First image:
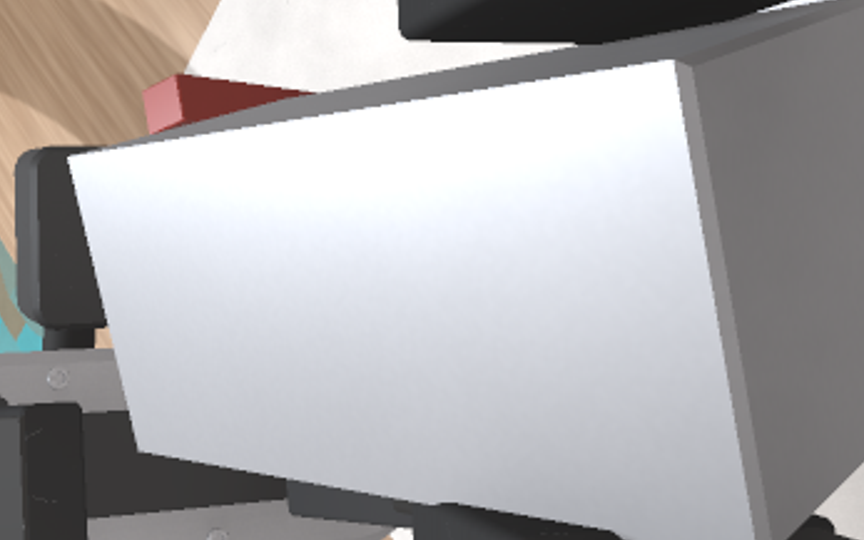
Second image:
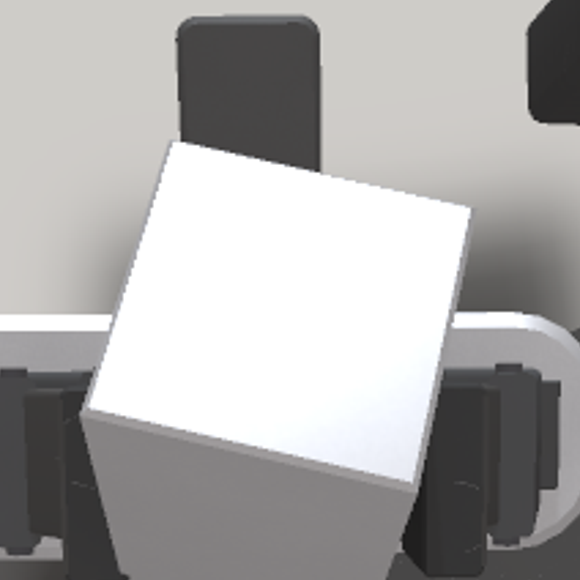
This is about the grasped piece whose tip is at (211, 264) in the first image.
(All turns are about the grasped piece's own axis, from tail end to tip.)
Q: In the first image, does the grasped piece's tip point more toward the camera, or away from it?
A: away

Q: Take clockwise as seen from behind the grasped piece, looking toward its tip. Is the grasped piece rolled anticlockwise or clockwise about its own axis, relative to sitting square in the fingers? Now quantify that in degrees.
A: anticlockwise, 15°

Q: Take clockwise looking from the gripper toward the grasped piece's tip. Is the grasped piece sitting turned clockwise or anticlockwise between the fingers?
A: anticlockwise
